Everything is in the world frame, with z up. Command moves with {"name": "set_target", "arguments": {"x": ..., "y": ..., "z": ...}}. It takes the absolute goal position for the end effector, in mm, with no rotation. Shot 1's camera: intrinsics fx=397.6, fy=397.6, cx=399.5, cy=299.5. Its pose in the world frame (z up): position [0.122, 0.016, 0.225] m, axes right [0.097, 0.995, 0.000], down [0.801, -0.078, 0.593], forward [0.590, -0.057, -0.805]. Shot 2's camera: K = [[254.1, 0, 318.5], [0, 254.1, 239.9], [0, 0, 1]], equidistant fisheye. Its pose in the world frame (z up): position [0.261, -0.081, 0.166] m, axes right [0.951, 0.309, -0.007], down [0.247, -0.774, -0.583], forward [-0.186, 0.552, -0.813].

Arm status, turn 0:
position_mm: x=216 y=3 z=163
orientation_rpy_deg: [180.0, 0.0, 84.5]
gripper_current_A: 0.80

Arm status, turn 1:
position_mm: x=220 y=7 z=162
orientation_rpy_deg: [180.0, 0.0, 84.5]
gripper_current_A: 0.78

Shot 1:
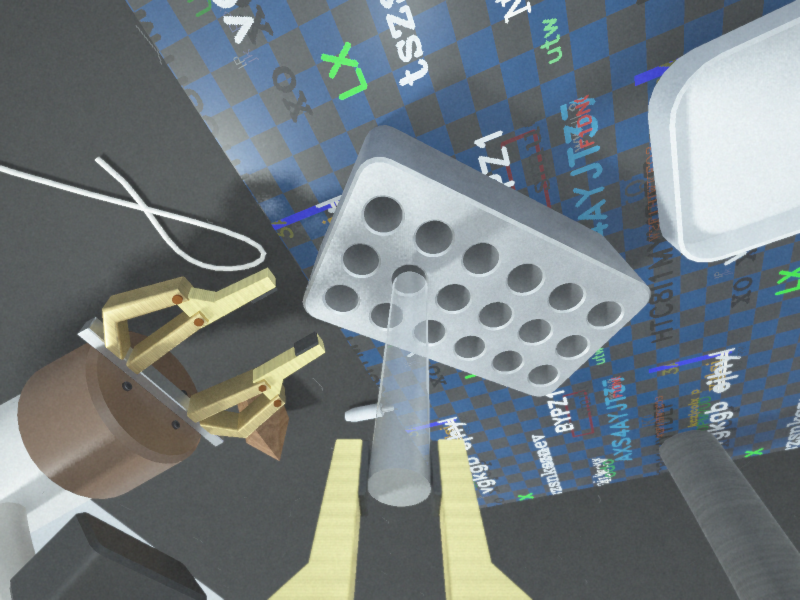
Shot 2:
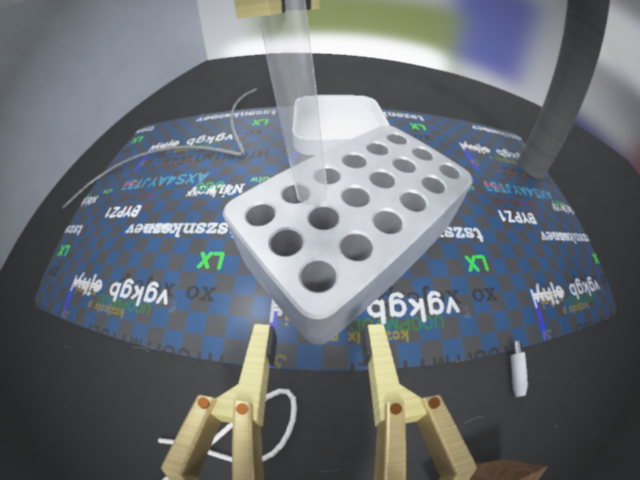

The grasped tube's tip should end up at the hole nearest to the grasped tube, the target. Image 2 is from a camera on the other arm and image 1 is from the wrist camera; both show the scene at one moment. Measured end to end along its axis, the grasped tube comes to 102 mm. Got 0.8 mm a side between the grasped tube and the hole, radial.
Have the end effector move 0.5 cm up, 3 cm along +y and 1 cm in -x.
{"name": "set_target", "arguments": {"x": 210, "y": 37, "z": 167}}

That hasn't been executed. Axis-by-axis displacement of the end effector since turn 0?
x=4 y=4 z=-1

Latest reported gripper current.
0.78 A
